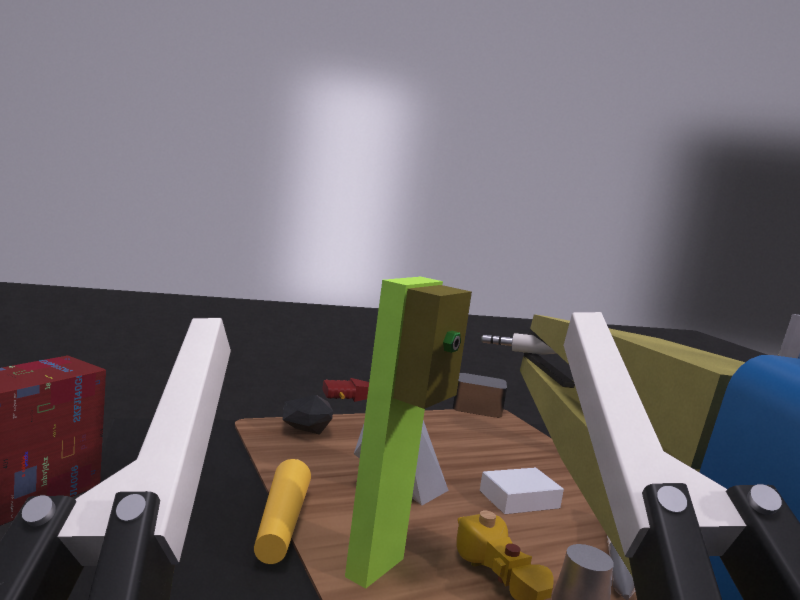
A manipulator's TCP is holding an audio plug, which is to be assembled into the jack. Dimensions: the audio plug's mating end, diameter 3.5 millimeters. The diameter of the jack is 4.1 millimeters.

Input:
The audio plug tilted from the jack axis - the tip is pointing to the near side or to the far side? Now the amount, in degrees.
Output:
13 degrees to the near side
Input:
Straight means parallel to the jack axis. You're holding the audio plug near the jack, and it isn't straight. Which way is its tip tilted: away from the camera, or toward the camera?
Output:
toward
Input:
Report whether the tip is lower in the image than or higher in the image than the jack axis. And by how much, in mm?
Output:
4.7 mm higher
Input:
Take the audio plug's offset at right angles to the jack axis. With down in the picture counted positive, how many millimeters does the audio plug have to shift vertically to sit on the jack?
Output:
4.7 mm
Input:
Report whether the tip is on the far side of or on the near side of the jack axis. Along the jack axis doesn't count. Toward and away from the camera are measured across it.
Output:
Far side
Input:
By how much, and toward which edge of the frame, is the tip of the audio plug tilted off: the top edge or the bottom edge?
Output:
8° toward the bottom edge
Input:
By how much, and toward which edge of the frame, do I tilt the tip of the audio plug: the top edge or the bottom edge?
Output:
8° toward the top edge
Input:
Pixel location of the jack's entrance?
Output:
[456, 342]
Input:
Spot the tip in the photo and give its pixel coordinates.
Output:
[481, 338]
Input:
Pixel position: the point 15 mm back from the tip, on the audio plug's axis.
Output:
[515, 342]
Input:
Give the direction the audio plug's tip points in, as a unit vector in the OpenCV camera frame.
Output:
[-0.94, -0.09, 0.33]
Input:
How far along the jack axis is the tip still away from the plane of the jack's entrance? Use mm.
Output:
10.2 mm
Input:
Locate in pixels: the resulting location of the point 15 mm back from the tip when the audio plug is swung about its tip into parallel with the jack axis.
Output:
[513, 346]
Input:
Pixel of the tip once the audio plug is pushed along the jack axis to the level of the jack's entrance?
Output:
[461, 333]
